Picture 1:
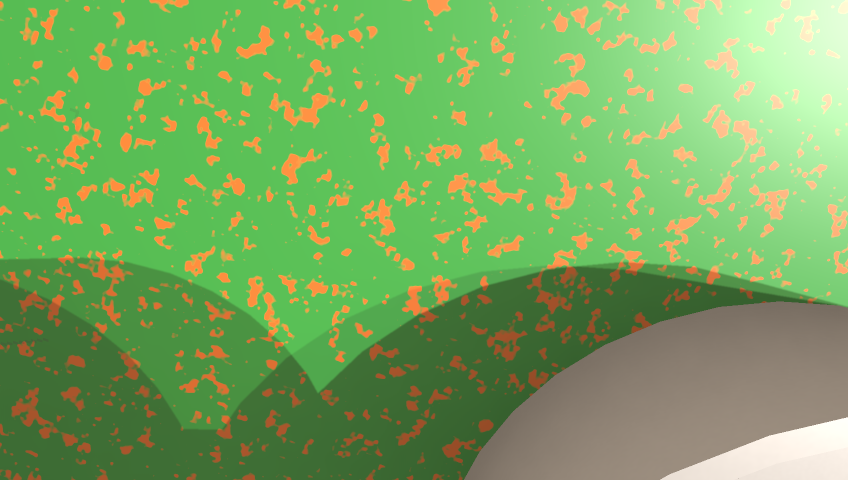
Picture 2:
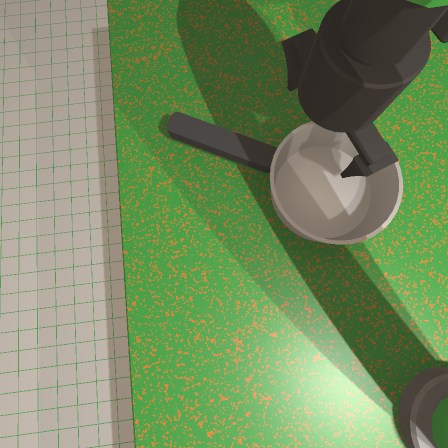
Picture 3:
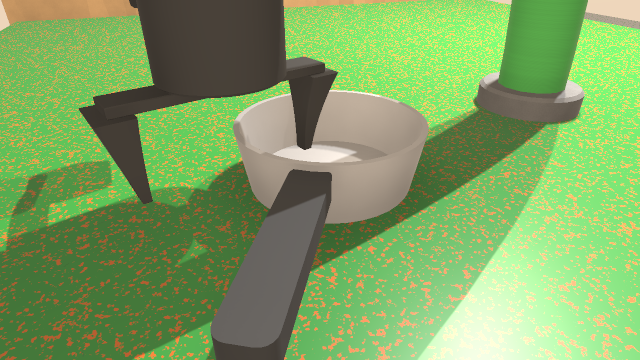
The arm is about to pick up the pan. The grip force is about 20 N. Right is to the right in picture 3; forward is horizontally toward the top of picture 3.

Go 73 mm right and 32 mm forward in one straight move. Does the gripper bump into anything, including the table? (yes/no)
yes
